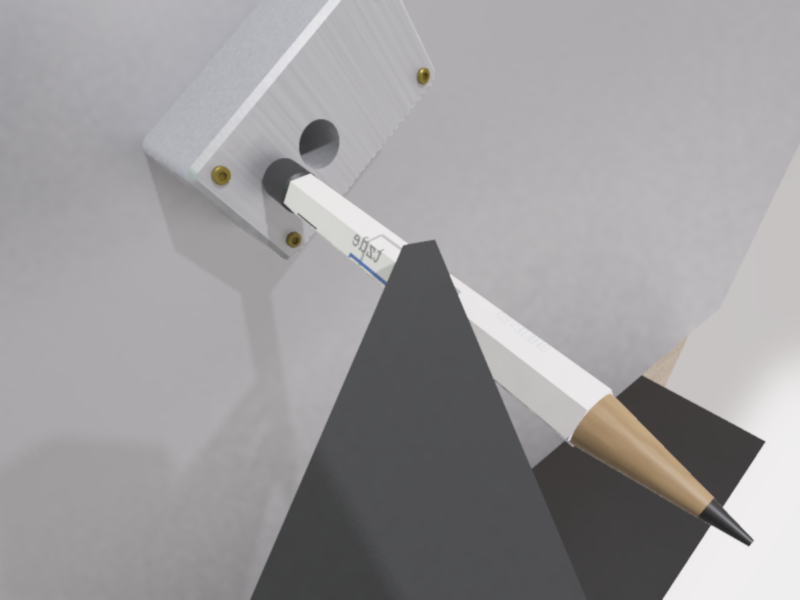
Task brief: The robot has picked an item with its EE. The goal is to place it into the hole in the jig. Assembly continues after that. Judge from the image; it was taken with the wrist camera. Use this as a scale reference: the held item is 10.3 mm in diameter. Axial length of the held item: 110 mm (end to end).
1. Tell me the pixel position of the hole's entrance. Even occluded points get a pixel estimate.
(319, 144)

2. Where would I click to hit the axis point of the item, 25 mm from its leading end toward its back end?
(337, 221)

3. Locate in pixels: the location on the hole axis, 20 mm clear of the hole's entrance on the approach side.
(370, 165)

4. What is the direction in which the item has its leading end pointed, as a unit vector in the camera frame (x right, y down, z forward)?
[-0.61, -0.52, 0.59]

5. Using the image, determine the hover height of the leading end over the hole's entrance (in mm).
1

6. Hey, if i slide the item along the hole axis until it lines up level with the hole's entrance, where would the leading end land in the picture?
(279, 176)

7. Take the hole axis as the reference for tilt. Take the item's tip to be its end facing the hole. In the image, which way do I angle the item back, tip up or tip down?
Tip down

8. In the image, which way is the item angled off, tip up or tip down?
Tip up

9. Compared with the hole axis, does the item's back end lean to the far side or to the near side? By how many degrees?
0°

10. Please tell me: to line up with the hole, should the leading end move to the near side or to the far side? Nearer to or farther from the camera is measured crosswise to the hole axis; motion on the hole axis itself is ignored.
Far side

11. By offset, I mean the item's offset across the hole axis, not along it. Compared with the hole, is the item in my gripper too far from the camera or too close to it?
It's too close to the camera.

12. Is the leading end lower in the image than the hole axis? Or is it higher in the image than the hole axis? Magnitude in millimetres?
11 mm lower

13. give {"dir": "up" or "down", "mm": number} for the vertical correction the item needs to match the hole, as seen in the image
{"dir": "up", "mm": 11}
